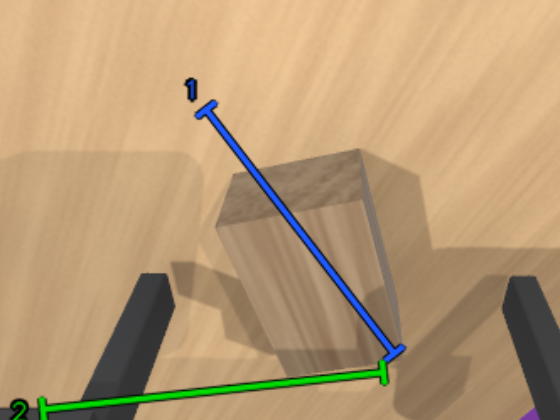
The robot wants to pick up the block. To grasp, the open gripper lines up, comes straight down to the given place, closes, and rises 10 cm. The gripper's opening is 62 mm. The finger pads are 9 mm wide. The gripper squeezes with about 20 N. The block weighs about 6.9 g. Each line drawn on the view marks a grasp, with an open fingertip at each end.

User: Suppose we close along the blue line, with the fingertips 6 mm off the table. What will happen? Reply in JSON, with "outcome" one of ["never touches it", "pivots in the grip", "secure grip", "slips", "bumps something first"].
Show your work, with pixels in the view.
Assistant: Open fingertips: (206, 109) and (394, 353)
Way in: clear.
The fingers overlap it by 8 mm from their tips.
Width at the pads: 38 mm
Once gripped, the pads press on it about 15° from head-on.
Weight: about 6.9 g
Center of mass: (321, 269), 1 mm horizontally from the middle of where it's gripped
The pads can hold that.
Answer: {"outcome": "secure grip"}
